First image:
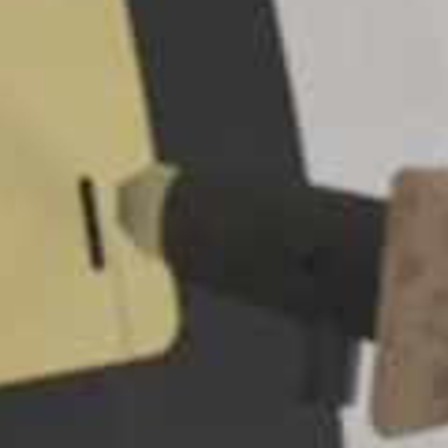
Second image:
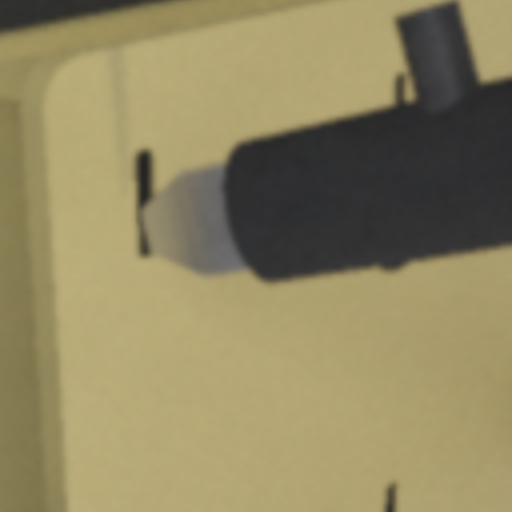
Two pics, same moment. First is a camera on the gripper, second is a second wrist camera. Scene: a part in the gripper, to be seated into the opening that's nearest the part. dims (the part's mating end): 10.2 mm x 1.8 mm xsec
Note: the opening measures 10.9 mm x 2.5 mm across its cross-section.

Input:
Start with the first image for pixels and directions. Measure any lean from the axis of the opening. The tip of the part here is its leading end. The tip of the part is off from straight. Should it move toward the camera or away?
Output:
toward

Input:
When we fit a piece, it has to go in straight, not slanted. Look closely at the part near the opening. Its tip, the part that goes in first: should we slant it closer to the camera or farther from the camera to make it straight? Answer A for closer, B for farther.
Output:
A

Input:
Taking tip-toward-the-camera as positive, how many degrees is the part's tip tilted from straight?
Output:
-10.1 degrees

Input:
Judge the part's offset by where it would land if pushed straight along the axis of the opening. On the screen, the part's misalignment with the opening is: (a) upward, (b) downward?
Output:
(a) upward

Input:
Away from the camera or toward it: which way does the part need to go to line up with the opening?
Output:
toward

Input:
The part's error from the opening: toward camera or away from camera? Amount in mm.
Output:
Away from camera, 2.3 mm.

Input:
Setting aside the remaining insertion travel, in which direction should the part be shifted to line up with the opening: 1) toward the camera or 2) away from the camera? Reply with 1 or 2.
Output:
1

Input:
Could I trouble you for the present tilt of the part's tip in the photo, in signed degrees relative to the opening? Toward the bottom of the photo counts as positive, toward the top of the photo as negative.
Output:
-16.2°
